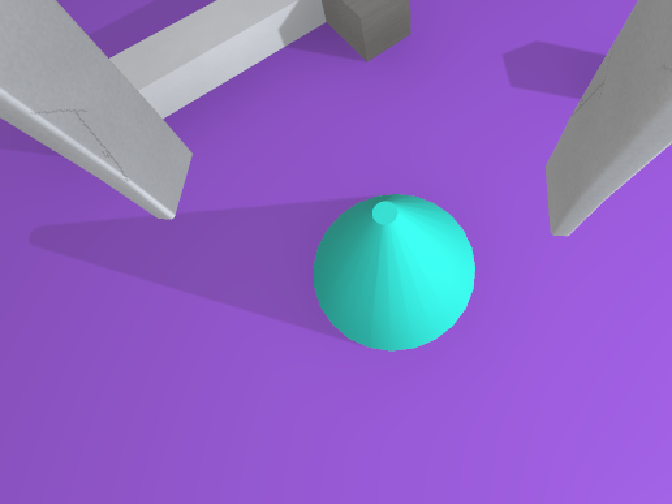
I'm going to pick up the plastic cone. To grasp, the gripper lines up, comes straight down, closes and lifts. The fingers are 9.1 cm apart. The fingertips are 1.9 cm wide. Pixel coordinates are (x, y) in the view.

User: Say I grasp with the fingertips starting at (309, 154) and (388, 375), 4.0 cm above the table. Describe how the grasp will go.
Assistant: It slips out as the fingers close.
